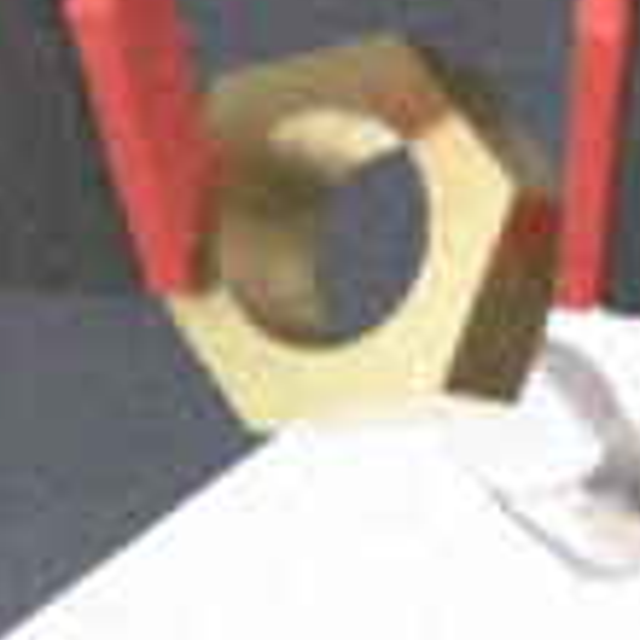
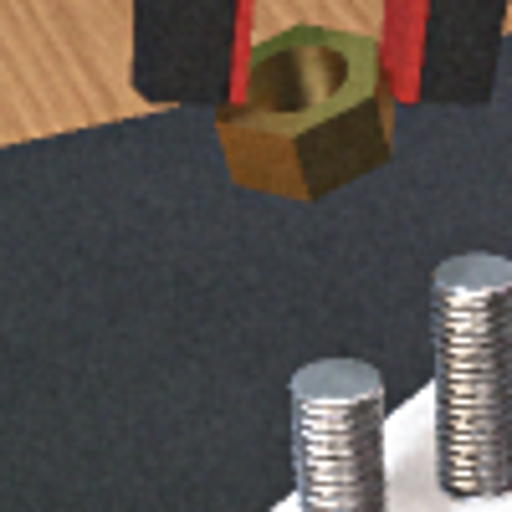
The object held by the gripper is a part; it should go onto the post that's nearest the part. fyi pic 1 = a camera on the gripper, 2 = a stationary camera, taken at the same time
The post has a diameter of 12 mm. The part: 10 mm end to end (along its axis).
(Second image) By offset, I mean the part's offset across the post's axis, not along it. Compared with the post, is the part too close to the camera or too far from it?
Too far

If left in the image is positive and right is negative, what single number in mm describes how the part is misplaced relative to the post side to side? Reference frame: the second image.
+1.3 mm

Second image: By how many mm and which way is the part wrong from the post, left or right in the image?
1.3 mm left

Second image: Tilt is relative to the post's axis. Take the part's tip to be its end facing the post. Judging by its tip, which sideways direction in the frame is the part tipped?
Right

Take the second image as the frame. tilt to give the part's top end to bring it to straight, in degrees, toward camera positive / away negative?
-13°
